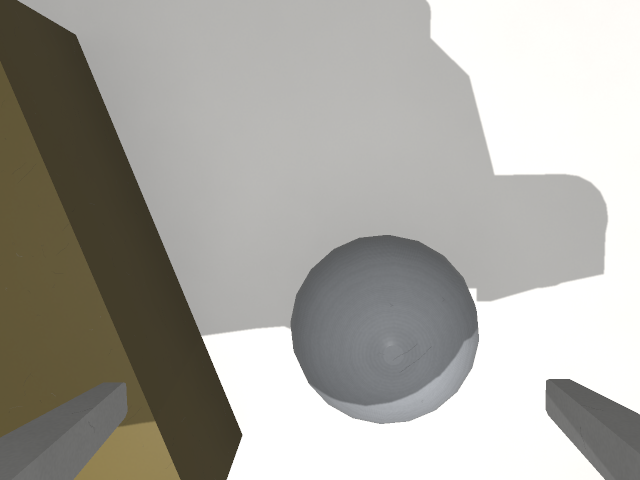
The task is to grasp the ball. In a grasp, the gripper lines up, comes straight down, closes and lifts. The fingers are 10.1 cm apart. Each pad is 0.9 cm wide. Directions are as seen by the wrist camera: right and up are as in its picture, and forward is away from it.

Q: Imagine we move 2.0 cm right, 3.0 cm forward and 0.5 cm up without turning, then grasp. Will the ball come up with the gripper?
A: No

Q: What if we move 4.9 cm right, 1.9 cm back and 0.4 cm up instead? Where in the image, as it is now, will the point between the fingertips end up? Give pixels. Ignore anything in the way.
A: (573, 403)

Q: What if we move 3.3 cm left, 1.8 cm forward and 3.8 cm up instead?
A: (212, 238)

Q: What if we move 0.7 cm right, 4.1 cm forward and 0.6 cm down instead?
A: (352, 378)
